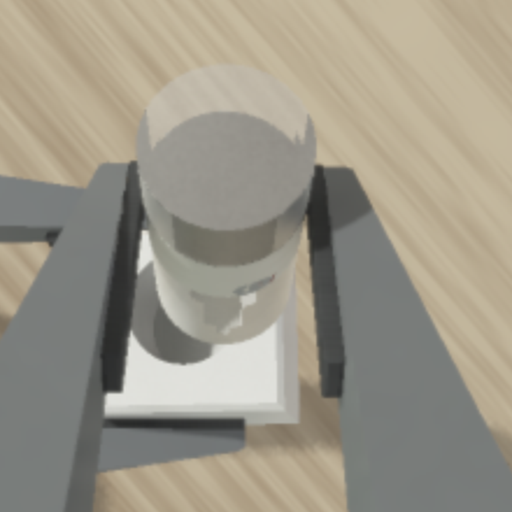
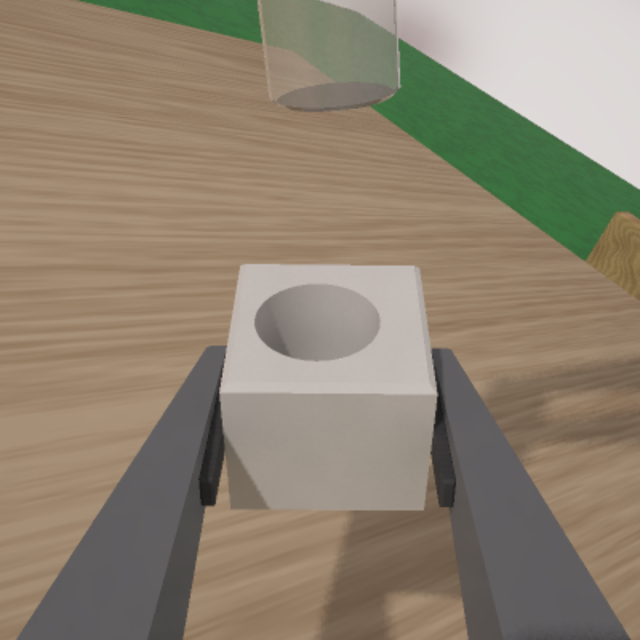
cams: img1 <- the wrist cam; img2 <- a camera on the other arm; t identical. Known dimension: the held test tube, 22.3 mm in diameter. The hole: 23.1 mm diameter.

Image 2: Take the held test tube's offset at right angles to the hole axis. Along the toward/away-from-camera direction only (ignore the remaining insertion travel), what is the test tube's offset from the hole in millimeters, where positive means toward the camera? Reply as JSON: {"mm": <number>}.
{"mm": -14}
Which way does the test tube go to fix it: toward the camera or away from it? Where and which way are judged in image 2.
Toward the camera, 14 mm.
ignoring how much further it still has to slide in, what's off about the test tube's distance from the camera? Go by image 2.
it's too far
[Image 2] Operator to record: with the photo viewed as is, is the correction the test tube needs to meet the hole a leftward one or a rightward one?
Leftward
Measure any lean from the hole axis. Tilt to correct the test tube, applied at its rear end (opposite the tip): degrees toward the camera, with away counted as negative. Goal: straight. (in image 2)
9°
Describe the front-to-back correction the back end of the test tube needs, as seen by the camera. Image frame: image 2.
Leaning toward the camera
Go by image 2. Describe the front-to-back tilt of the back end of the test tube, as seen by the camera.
Leaning away from the camera
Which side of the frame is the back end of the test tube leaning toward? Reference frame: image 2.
Left
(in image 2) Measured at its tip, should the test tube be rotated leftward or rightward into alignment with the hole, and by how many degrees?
Leftward, 5°
